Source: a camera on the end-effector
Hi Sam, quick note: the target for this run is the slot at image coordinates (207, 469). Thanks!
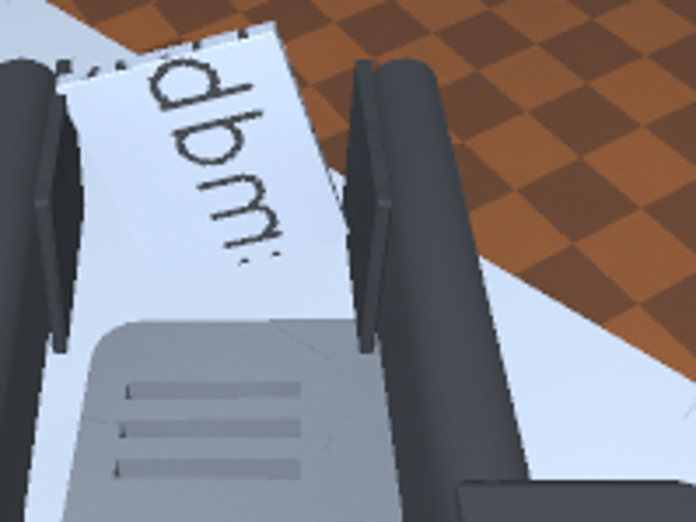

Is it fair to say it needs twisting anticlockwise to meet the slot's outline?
No
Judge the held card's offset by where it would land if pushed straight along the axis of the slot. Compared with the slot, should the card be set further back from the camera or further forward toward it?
Further forward
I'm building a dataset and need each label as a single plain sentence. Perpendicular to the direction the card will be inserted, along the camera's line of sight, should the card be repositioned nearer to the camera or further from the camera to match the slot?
It should be repositioned nearer to the camera.
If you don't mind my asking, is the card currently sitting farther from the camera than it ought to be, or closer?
farther
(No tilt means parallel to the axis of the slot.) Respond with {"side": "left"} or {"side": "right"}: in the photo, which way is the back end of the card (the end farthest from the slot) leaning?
{"side": "left"}
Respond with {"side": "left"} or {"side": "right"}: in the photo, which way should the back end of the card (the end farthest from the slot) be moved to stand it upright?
{"side": "right"}
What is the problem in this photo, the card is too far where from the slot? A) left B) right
B
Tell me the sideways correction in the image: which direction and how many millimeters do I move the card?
Left, 9.5 mm
